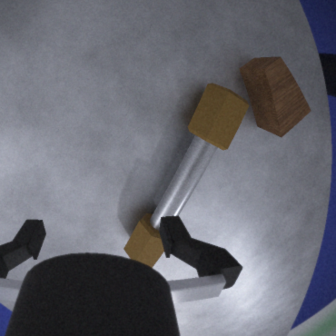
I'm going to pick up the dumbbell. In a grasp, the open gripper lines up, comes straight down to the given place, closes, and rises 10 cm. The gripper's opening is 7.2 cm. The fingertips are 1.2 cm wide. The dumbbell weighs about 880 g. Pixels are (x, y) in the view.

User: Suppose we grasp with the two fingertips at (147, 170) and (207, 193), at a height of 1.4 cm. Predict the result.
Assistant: It's held firmly, and lifts cleanly.
